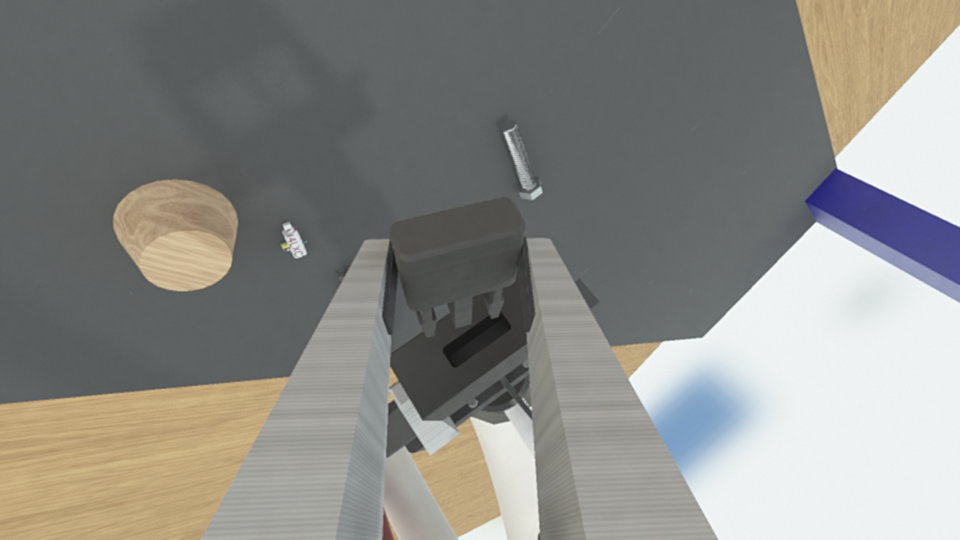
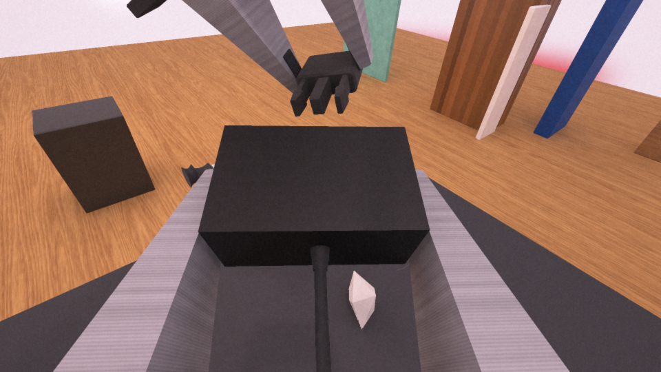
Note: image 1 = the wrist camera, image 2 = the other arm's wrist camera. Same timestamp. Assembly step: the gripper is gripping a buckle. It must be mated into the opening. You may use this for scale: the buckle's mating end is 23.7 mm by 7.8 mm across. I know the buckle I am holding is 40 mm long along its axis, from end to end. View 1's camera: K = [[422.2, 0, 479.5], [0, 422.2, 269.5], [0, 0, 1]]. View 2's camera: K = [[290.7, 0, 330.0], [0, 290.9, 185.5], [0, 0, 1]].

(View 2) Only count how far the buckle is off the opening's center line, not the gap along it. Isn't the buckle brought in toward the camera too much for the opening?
No
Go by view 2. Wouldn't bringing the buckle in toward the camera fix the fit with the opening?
Yes
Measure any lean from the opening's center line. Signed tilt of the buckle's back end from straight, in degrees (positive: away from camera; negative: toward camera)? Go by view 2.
+7°
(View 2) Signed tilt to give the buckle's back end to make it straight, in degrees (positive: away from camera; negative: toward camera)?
-7°
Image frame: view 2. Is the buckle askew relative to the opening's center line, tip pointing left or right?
left
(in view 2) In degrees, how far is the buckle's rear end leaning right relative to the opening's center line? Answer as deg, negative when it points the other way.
14
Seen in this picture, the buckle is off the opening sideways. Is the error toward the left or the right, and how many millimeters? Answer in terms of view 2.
Toward the left, 1 mm
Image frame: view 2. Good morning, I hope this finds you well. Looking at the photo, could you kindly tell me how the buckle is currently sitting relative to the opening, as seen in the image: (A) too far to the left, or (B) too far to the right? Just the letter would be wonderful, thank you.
A
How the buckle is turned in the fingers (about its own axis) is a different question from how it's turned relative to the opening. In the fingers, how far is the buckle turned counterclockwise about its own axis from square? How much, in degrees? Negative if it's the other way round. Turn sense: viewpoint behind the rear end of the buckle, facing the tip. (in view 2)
17
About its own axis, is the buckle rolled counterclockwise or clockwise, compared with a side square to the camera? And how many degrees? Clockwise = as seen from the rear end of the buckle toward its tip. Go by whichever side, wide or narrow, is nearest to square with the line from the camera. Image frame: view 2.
34° clockwise
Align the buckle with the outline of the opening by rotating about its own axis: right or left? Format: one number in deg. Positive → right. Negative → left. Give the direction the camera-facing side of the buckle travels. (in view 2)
15
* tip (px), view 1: (459, 315)
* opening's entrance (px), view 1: (476, 338)
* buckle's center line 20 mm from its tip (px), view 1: (458, 277)
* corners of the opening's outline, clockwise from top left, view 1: (440, 349), (498, 308), (513, 327), (454, 369)
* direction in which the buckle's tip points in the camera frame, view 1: [-0.04, 0.55, 0.83]
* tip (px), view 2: (316, 106)
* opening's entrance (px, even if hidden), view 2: (319, 149)
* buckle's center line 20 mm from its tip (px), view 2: (326, 82)
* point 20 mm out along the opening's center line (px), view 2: (318, 111)
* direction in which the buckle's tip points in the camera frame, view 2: [-0.20, 0.73, -0.66]
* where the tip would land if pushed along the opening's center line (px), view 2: (316, 155)
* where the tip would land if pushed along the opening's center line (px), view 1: (469, 333)
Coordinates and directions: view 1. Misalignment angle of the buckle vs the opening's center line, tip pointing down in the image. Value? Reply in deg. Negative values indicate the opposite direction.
14
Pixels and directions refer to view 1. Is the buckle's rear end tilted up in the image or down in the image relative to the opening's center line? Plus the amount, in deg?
14° up
